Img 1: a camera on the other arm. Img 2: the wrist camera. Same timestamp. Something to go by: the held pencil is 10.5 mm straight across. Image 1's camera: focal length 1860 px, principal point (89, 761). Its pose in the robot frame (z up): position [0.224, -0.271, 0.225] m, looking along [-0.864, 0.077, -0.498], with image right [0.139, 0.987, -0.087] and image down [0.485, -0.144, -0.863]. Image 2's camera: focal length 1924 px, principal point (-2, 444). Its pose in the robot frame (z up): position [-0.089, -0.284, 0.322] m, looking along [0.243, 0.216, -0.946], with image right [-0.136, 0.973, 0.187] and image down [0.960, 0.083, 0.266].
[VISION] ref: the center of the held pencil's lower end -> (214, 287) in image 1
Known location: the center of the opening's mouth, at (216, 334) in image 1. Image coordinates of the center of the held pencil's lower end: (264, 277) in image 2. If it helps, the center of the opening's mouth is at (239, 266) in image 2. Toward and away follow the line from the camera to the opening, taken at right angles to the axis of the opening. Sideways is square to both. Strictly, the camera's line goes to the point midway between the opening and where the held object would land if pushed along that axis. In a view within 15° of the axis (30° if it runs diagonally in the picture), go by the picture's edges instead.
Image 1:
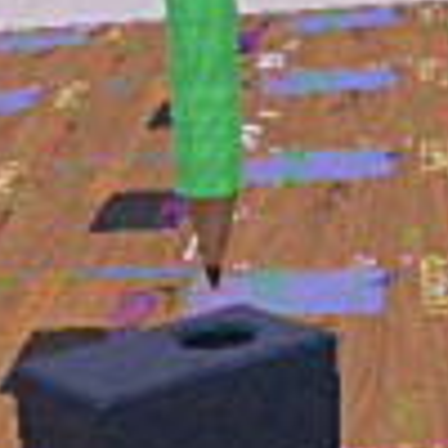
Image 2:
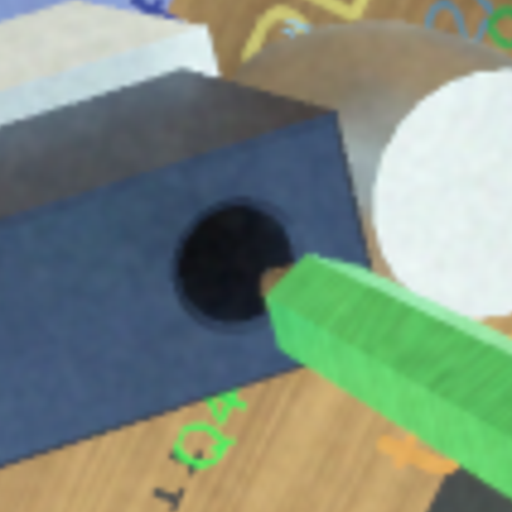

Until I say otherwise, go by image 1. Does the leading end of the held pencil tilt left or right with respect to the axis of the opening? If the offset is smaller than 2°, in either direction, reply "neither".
neither
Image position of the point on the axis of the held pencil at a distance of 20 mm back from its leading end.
(208, 156)
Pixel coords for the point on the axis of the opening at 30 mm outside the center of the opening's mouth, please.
(206, 141)
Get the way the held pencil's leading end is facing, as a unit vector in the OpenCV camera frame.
[0.08, 0.87, 0.49]
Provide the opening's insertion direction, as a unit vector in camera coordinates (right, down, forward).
[0.09, 0.86, 0.50]
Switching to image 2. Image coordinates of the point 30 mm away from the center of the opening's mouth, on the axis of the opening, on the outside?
(343, 326)
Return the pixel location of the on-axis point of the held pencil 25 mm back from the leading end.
(357, 329)
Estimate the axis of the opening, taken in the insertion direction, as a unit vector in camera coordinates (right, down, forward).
[-0.19, -0.27, 0.95]
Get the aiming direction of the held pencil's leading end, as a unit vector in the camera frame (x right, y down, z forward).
[-0.19, -0.26, 0.95]
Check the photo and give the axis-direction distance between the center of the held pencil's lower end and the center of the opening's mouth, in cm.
0.76
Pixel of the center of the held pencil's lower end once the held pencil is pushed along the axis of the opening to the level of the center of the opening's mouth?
(241, 264)
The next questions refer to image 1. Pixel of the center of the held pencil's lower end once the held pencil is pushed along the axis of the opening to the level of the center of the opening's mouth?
(217, 334)
